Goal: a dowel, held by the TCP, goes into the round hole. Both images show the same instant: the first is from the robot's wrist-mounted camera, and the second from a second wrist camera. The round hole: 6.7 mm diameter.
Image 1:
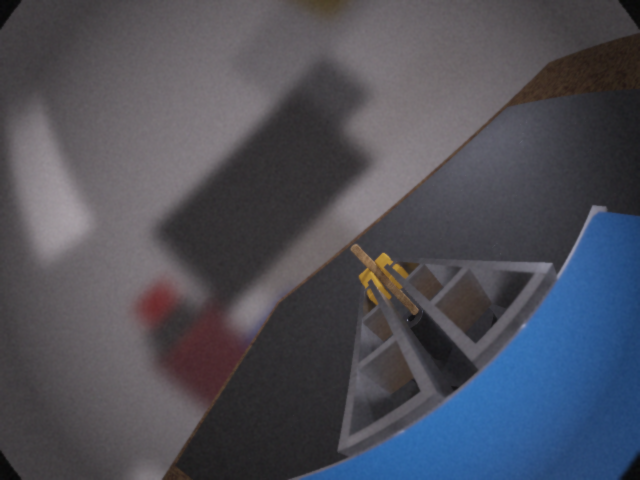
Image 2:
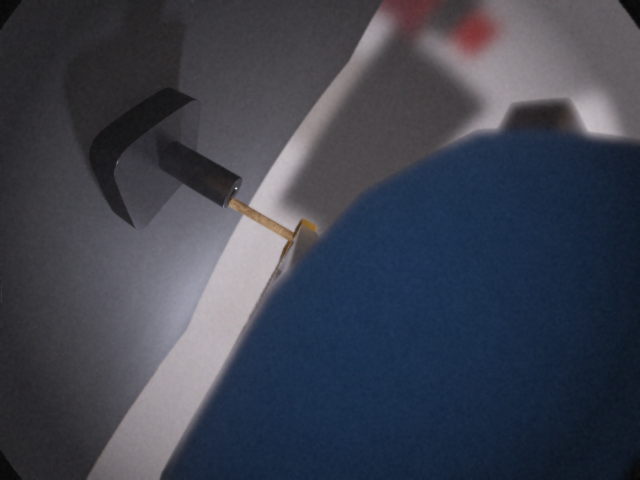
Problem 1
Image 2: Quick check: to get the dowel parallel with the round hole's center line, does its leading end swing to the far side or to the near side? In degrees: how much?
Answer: 0 degrees
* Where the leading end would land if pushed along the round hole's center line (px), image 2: x=229, y=200
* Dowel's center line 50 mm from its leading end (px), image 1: x=373, y=268

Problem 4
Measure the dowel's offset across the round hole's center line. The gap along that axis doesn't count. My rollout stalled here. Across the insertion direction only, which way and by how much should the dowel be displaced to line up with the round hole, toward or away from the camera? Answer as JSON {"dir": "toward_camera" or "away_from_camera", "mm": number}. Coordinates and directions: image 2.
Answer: {"dir": "toward_camera", "mm": 2.1}
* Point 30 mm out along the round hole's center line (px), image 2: x=277, y=219
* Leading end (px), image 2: x=230, y=201
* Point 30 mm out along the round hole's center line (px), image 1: x=387, y=292
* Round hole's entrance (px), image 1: x=411, y=317
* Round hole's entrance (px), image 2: x=233, y=193
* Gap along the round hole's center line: 0.01 cm
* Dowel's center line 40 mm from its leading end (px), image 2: x=288, y=235

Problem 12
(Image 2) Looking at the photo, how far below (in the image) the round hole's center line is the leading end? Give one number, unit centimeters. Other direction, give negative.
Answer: 0.48

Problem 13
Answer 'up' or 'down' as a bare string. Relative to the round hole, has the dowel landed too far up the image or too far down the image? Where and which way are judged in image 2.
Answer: down
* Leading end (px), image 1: x=416, y=312
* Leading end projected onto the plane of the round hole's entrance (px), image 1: x=416, y=312
